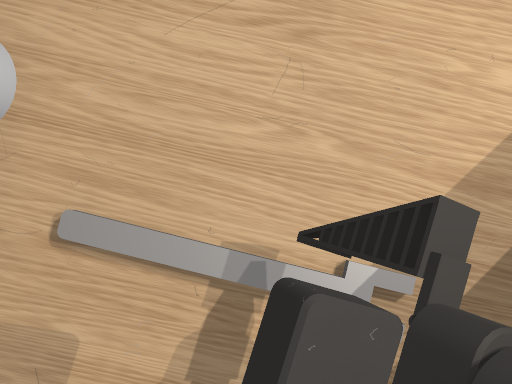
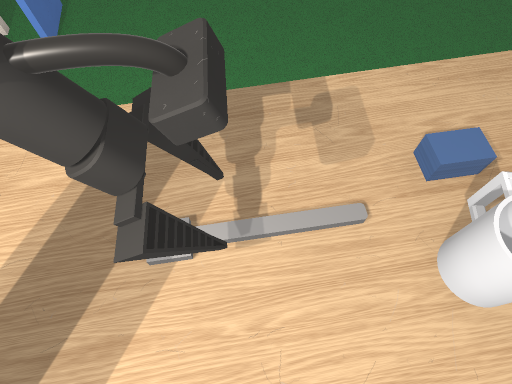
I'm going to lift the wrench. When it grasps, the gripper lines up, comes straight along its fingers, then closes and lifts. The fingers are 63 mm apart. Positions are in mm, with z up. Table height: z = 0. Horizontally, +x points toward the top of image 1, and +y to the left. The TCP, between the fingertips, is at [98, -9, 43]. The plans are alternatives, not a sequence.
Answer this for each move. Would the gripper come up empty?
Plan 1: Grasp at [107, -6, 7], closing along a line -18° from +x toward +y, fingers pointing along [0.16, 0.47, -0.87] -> No.
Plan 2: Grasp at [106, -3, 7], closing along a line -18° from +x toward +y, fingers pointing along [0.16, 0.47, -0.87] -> No.
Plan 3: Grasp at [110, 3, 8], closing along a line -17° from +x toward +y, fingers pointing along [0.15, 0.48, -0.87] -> No.
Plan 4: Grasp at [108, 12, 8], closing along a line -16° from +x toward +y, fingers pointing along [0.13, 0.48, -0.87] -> No.
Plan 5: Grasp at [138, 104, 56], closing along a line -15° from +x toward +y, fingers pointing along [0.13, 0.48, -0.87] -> Yes.
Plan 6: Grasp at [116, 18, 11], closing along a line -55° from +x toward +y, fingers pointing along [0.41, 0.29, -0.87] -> Yes.
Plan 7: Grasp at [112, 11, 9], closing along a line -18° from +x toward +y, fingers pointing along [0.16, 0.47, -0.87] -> No.
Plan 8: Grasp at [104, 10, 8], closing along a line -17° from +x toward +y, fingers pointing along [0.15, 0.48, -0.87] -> No.
